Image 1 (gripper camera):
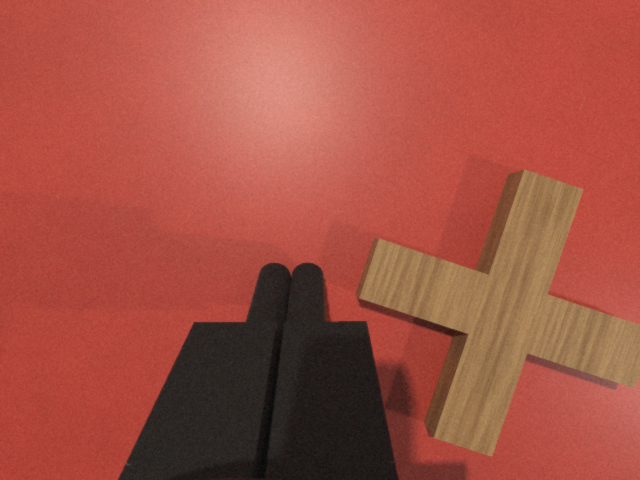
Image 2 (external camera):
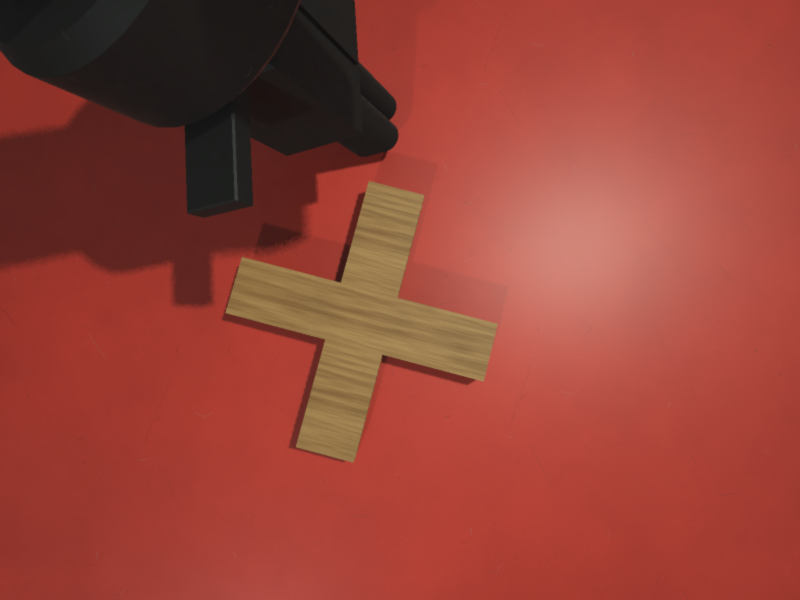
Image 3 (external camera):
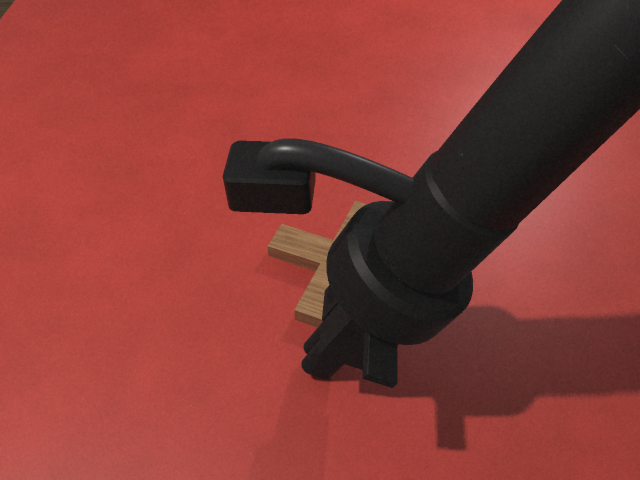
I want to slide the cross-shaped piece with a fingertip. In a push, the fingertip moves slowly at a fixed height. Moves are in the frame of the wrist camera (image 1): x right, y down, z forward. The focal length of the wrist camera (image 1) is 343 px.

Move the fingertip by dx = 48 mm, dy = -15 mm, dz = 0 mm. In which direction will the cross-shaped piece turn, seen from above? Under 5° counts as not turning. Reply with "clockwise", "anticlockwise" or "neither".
clockwise

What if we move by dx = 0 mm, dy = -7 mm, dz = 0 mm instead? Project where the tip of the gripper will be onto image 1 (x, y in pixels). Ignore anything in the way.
(292, 266)
